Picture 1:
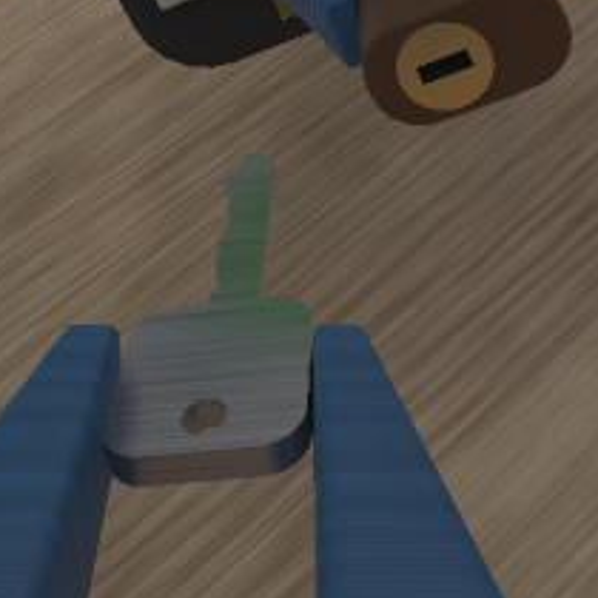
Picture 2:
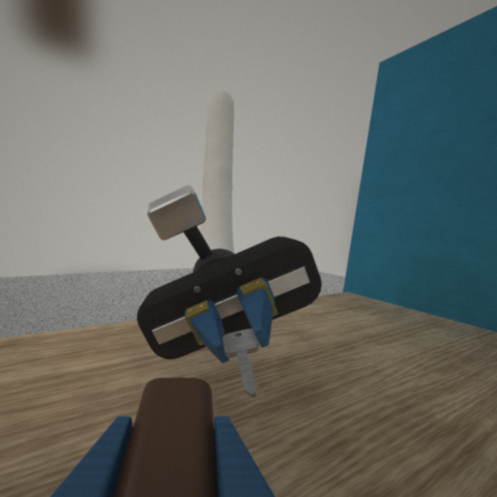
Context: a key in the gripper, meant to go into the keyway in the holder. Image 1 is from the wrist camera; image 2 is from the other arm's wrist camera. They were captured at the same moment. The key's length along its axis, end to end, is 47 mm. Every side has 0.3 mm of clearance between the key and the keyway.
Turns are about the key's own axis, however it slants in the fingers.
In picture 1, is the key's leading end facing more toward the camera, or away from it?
away
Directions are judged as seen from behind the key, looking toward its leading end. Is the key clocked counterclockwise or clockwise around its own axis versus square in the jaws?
counterclockwise
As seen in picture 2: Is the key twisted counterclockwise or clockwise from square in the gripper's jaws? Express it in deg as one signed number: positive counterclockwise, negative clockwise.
-9
